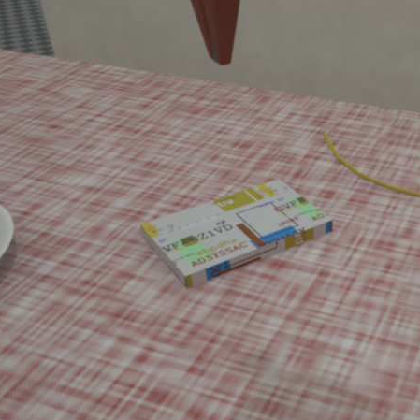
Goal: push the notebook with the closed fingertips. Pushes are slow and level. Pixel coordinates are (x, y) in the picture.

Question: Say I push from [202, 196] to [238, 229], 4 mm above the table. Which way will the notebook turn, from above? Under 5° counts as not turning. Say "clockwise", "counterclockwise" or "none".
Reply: none
